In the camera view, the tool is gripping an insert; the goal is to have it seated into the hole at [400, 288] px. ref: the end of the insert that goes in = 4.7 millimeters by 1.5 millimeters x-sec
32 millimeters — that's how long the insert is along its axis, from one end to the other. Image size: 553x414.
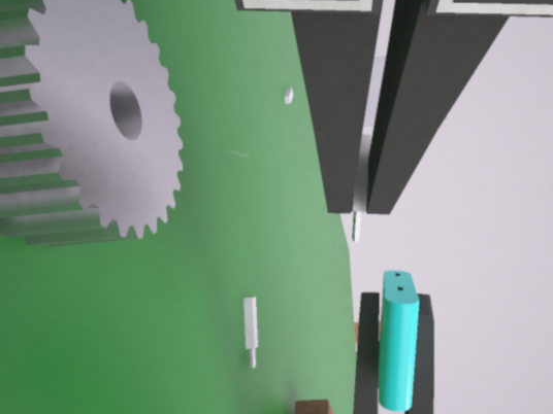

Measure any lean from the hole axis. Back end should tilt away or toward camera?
toward
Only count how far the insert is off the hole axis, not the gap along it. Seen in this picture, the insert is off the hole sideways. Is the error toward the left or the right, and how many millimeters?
Toward the left, 14.8 mm
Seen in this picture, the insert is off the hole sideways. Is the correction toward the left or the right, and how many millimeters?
Toward the right, 14.8 mm
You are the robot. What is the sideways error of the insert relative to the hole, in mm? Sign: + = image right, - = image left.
-14.8 mm
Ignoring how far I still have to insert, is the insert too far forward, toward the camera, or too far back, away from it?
It's too far forward.
